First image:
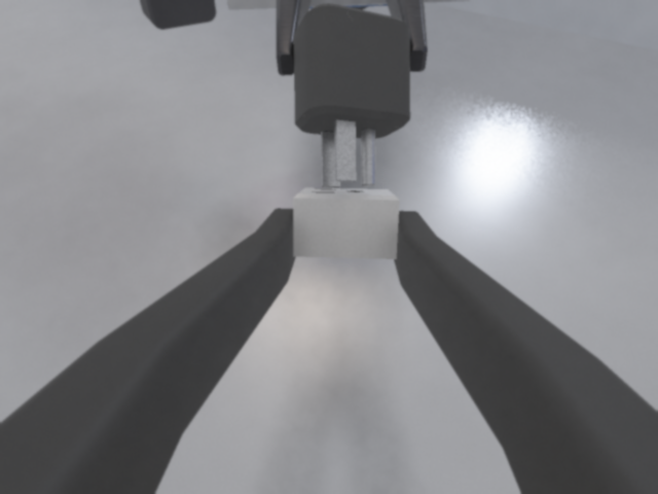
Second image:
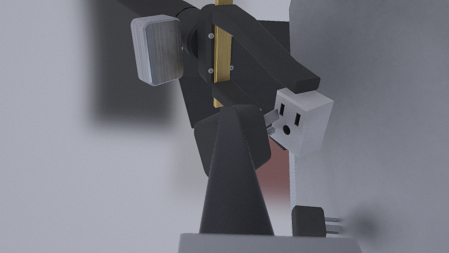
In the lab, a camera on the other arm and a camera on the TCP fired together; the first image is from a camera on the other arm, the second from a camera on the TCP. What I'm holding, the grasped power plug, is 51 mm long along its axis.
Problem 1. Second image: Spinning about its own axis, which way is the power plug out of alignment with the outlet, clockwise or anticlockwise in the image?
It's out anticlockwise.
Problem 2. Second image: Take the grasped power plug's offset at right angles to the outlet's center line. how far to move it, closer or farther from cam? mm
closer, 11.4 mm
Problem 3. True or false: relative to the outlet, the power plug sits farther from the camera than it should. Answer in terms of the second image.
True
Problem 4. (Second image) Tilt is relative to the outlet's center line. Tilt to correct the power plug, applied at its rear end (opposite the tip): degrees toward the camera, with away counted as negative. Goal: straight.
-11°
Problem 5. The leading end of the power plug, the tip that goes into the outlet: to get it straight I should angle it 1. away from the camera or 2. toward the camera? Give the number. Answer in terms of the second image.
2
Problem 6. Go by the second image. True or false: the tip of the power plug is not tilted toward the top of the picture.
False
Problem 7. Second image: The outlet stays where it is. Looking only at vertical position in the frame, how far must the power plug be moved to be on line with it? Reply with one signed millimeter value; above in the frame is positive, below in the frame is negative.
-4.2 mm
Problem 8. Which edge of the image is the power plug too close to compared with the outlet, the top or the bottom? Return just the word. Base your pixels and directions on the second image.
top
